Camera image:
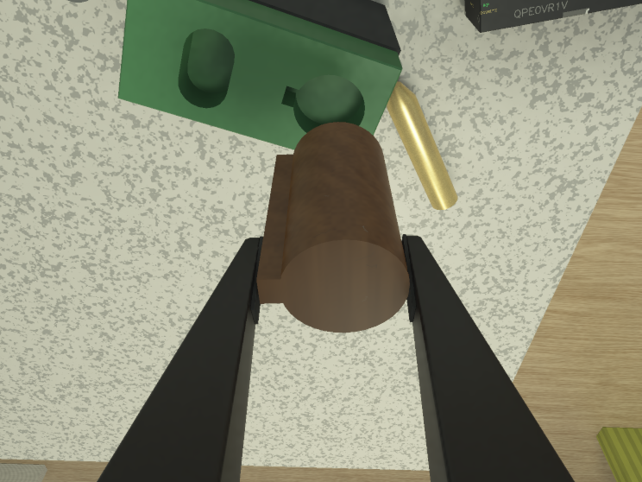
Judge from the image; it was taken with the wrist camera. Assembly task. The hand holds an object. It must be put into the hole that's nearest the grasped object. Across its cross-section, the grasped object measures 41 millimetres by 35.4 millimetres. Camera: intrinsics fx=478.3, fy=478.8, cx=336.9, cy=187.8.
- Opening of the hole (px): [329, 109]
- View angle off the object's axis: 31 deg
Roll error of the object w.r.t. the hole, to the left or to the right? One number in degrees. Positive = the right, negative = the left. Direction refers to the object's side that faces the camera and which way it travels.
-20
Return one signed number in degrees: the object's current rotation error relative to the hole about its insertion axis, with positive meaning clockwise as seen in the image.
-20
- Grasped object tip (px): [338, 163]
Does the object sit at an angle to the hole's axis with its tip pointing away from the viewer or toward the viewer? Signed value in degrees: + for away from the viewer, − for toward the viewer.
0
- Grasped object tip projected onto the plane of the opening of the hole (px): [337, 95]
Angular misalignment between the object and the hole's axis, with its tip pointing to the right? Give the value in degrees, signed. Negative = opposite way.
-1
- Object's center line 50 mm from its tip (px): [342, 250]
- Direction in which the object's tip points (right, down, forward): [-0.02, -0.56, 0.83]
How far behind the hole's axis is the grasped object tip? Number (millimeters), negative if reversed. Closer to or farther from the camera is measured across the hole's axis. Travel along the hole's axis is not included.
-7.7
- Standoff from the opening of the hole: 64.9 mm
